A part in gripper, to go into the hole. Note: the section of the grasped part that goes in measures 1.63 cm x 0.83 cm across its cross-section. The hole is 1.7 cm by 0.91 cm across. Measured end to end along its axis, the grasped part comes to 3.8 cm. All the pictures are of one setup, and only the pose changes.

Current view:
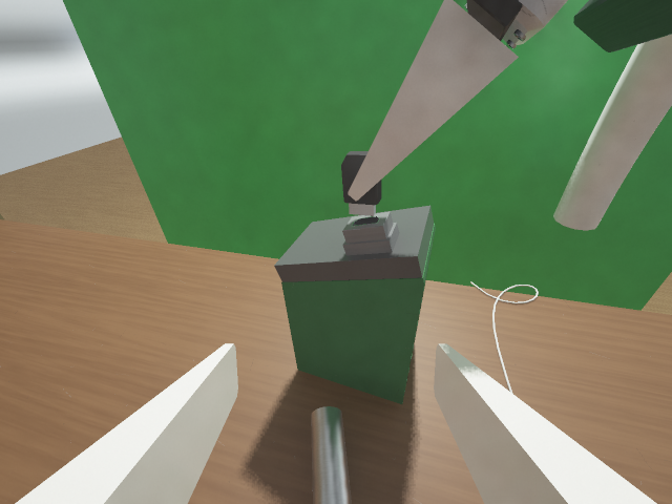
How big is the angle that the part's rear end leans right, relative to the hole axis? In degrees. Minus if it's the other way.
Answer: +13
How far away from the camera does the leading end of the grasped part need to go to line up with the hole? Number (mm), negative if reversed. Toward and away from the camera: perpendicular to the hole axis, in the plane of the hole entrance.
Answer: -4.7
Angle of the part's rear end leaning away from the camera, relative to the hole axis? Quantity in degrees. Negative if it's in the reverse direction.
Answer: -5
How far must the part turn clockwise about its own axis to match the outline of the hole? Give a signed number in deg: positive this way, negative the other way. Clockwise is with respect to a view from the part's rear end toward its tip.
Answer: 0
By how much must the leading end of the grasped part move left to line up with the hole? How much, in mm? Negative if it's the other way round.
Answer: -0.3
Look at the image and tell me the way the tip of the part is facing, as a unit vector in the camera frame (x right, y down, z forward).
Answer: [0.09, 0.83, 0.55]

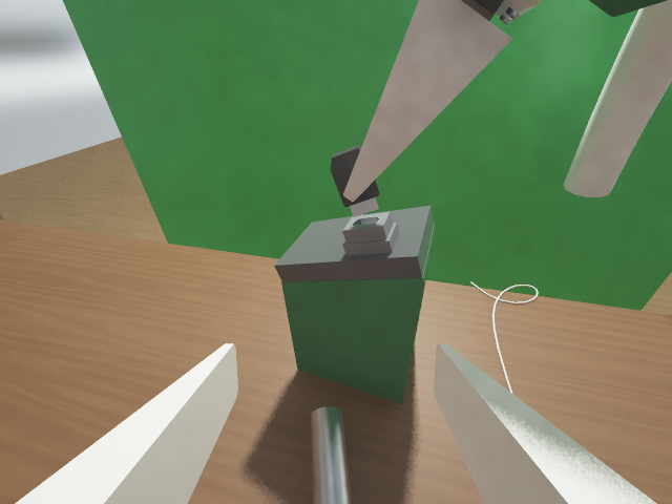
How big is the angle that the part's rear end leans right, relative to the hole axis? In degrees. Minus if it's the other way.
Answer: -2
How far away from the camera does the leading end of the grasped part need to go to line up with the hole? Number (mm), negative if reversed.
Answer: +2.5
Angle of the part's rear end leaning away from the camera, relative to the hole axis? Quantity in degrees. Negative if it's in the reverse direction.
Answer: -1
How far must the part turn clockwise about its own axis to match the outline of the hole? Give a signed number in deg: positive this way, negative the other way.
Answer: +21
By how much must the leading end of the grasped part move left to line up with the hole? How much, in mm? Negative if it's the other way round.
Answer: +1.5
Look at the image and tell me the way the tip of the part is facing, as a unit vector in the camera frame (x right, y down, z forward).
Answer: [0.35, 0.81, 0.46]

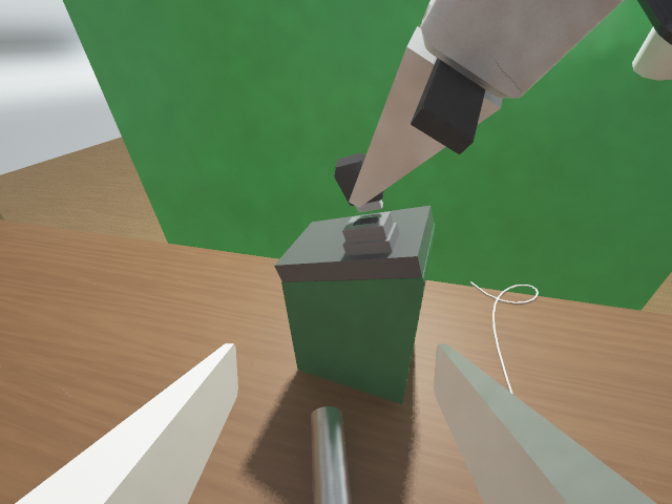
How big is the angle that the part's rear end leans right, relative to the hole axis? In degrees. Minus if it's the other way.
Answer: -8
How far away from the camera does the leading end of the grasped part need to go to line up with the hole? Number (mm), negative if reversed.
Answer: -8.3
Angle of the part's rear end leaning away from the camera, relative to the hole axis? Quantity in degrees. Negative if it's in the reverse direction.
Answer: -19
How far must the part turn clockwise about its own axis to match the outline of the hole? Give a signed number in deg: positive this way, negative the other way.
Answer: +2
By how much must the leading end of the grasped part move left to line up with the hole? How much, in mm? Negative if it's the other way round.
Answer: +5.7
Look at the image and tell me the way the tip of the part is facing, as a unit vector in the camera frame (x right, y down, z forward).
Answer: [0.42, 0.58, 0.70]

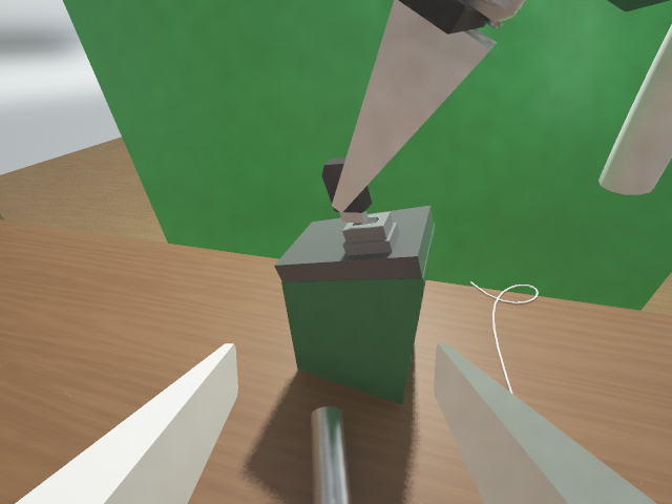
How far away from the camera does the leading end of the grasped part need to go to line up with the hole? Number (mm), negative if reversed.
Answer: +6.0
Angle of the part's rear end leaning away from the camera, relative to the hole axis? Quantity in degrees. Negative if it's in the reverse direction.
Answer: -6
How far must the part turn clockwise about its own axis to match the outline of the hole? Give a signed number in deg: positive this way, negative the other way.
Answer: -14
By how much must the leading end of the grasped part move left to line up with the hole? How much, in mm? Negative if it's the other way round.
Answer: -5.4
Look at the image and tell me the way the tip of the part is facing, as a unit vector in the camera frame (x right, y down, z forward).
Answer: [0.31, 0.78, 0.55]

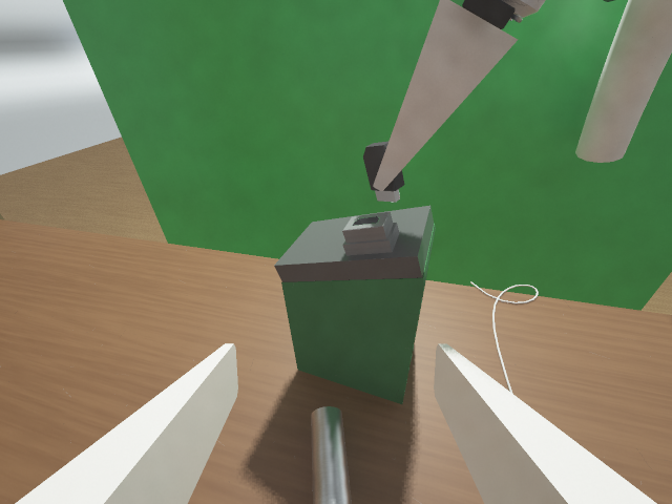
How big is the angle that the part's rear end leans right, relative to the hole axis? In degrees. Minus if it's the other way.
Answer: +2
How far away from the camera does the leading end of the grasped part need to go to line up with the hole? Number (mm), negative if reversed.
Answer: -23.1
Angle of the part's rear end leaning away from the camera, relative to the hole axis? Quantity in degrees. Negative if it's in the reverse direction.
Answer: 0
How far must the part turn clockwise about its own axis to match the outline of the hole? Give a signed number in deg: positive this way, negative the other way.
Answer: -25
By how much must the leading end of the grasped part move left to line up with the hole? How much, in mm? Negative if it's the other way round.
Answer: +18.9
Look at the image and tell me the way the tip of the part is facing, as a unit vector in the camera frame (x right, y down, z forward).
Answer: [0.28, 0.84, 0.46]
